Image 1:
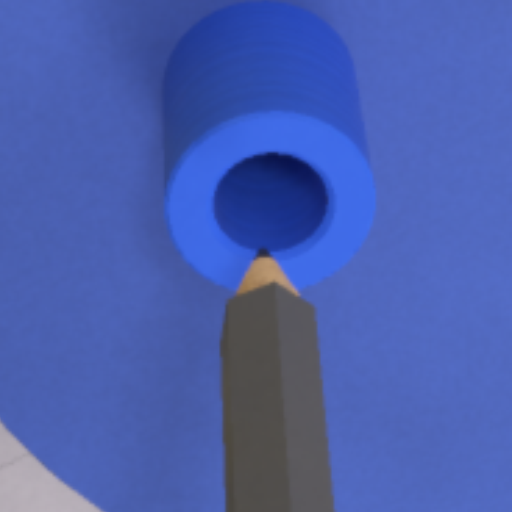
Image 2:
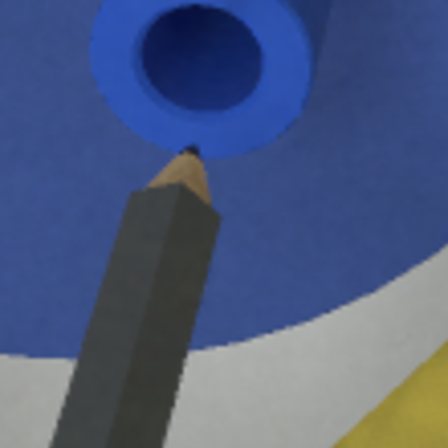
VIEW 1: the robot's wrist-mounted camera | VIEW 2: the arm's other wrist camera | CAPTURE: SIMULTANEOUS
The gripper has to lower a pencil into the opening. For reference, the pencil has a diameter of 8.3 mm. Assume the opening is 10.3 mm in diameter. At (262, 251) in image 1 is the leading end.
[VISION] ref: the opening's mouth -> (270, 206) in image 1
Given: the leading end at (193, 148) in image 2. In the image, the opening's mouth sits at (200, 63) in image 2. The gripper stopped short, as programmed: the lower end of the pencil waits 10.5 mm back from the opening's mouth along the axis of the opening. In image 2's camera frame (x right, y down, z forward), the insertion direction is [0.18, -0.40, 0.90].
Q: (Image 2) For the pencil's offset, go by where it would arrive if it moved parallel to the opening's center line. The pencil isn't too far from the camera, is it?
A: Yes, it is.
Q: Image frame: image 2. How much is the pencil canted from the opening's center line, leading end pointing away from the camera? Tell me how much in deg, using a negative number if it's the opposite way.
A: 0.7
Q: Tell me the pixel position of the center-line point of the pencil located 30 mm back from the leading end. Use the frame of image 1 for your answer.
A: (276, 461)
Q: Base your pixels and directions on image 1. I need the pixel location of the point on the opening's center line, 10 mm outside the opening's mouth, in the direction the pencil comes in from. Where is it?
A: (276, 264)
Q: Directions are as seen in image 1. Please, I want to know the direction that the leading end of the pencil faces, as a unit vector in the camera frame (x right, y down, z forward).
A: [-0.15, -0.39, 0.91]
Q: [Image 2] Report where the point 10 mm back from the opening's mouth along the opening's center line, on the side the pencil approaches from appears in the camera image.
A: (181, 126)
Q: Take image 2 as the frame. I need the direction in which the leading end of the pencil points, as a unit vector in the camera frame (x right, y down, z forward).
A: [0.17, -0.39, 0.90]
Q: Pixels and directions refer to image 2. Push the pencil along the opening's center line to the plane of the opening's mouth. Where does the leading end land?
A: (213, 81)
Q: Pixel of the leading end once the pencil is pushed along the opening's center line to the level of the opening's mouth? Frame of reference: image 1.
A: (258, 191)
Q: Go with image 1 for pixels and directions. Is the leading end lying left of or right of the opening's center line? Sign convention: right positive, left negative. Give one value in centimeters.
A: -0.1
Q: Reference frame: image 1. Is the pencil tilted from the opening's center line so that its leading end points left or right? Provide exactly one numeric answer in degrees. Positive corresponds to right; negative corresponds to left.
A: 0.5
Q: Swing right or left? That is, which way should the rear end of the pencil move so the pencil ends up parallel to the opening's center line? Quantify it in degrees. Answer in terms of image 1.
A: Right, 0.5°
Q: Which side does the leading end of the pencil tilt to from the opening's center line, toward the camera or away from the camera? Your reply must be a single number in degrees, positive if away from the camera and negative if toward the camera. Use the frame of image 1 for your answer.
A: -0.5
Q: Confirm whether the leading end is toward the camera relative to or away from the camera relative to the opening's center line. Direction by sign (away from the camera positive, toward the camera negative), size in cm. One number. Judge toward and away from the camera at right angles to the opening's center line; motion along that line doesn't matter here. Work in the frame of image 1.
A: -0.2
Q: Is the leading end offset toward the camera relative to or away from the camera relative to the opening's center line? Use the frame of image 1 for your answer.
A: Toward
